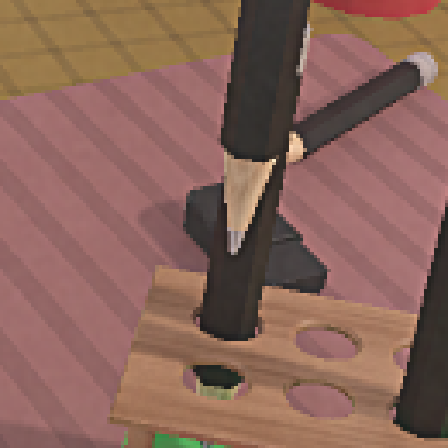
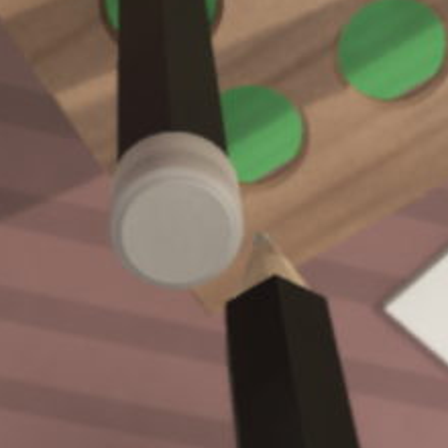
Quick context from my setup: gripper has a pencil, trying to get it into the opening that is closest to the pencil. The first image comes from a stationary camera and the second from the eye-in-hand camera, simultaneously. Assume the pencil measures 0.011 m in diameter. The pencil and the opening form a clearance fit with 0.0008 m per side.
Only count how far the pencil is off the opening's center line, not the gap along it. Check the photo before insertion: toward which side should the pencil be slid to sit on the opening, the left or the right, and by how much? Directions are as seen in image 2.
The right, 0.6 mm
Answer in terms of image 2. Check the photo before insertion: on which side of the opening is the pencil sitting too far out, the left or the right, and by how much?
The left, 0.6 mm
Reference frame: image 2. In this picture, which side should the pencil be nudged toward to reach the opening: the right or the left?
It should be nudged toward the right.
